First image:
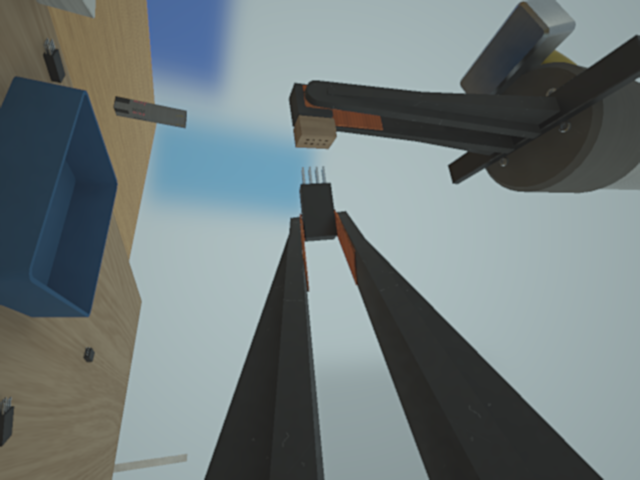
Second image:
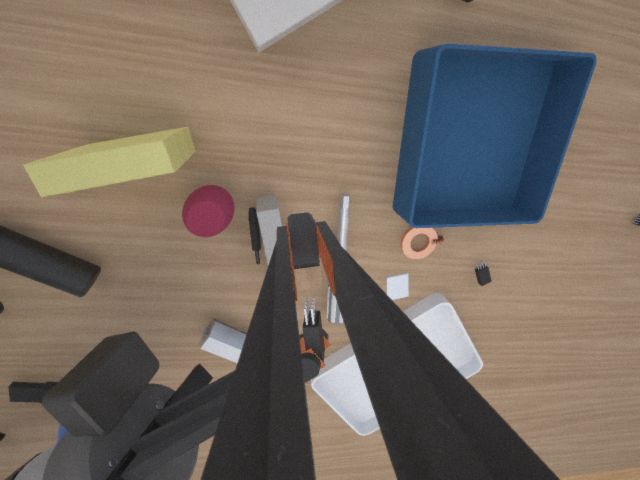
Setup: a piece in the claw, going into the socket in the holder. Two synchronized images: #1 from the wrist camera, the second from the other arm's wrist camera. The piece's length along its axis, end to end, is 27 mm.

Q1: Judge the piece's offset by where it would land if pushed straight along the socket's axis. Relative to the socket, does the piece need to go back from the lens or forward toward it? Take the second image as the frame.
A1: Forward toward the lens, 3 mm.
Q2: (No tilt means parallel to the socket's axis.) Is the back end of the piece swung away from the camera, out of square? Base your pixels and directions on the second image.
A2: Yes
